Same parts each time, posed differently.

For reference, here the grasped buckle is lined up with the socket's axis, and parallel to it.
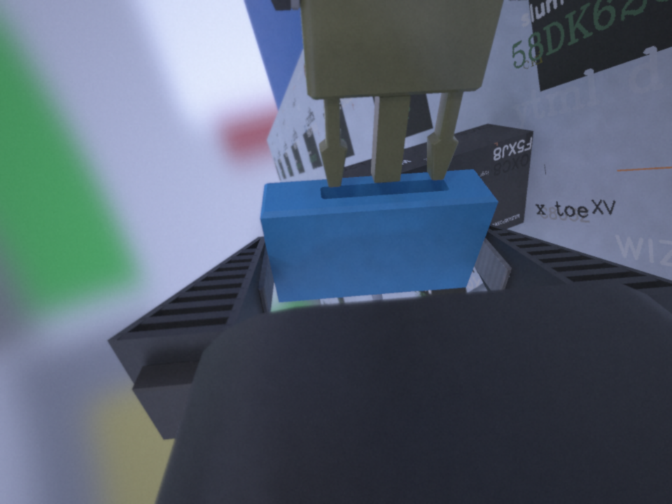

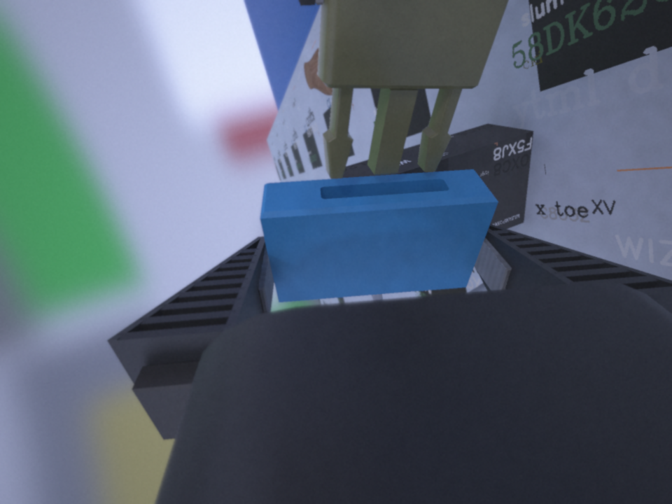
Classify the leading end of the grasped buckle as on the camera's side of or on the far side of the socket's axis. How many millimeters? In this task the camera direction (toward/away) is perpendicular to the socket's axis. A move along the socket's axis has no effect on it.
Far side, 3.4 mm
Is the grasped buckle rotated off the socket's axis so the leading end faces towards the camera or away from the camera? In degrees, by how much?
Towards, 1°
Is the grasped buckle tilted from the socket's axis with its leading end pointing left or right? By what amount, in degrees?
Left, 7°
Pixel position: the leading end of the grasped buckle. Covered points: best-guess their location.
[382, 170]

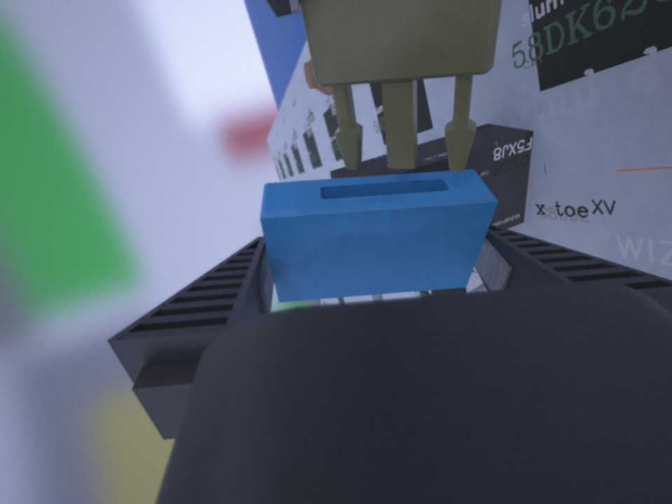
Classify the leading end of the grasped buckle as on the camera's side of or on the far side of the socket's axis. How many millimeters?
Far side, 3.1 mm
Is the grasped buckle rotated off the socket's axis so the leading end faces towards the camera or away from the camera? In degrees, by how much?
Away, 2°
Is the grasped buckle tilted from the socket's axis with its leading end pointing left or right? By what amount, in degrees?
Right, 9°
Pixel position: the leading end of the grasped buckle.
[403, 164]

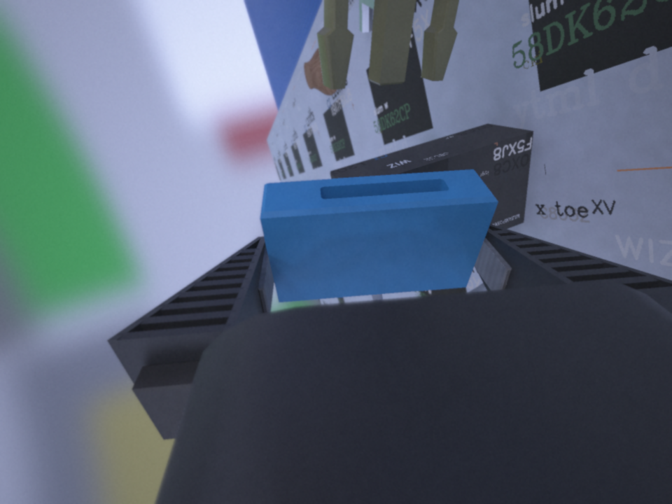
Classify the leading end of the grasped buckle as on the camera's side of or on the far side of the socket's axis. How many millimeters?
Far side, 7.7 mm
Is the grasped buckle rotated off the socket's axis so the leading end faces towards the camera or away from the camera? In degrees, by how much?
Towards, 6°
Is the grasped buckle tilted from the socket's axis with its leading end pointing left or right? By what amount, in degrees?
Left, 2°
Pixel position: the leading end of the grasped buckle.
[385, 82]

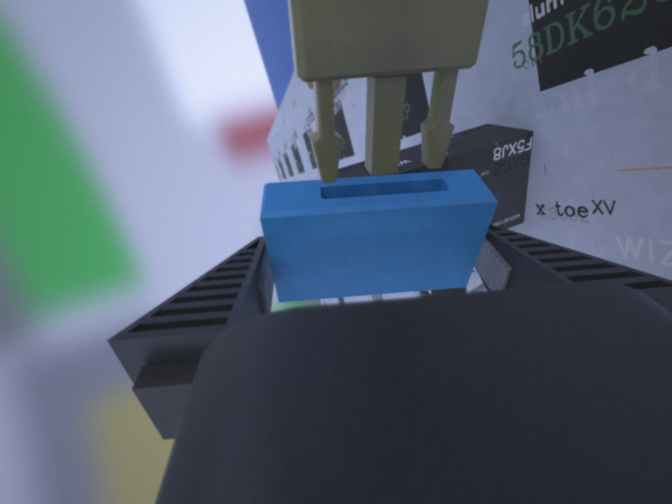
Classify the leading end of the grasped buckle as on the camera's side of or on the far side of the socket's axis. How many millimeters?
Camera's side, 4.2 mm
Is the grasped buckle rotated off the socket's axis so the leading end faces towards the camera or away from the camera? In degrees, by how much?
Towards, 5°
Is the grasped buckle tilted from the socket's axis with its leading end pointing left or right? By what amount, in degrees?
Right, 1°
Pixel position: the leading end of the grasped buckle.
[381, 170]

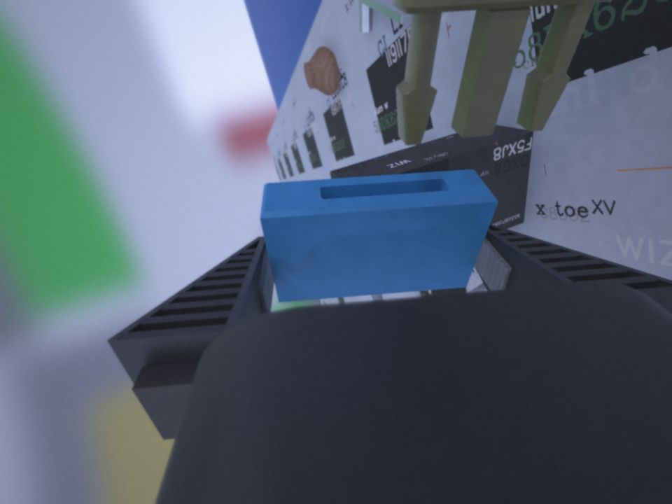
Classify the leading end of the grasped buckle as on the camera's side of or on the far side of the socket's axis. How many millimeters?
Camera's side, 4.8 mm
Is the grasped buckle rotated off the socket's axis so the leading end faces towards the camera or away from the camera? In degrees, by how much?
0°
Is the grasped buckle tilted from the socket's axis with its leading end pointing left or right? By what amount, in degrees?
0°
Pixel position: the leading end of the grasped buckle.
[470, 132]

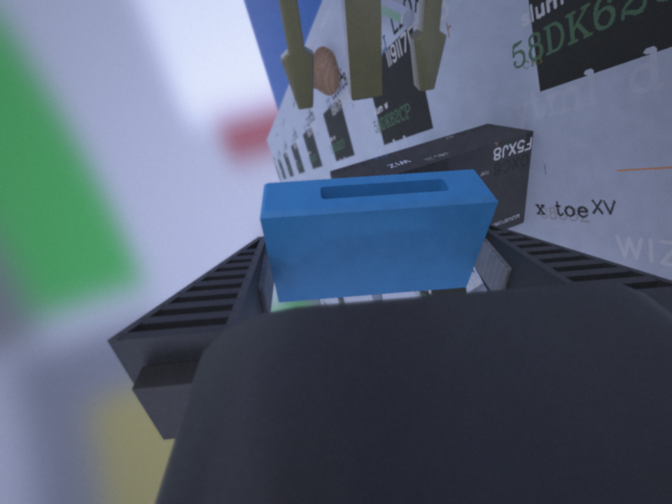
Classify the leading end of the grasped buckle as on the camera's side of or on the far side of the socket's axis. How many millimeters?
Far side, 0.6 mm
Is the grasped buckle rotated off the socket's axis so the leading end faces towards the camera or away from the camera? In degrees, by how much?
Away, 1°
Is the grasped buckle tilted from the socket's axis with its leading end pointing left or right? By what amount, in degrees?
Right, 5°
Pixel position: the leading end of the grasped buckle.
[364, 95]

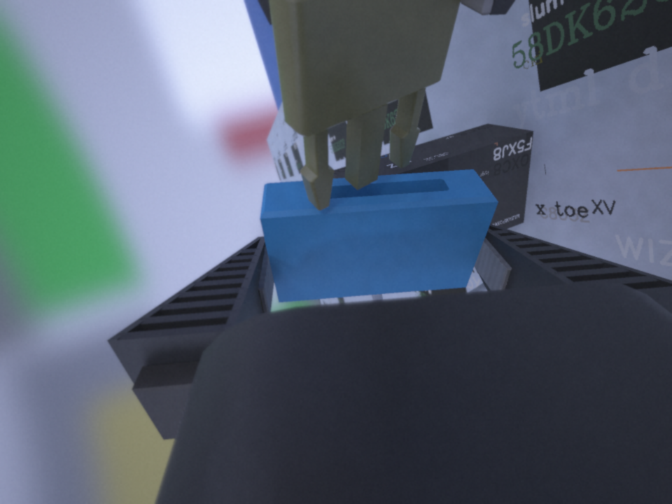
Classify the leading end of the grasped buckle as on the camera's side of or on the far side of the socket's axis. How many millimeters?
Camera's side, 1.3 mm
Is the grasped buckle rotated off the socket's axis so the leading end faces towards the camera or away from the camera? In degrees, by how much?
Away, 10°
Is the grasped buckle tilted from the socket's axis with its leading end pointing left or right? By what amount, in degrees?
Left, 3°
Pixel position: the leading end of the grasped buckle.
[361, 180]
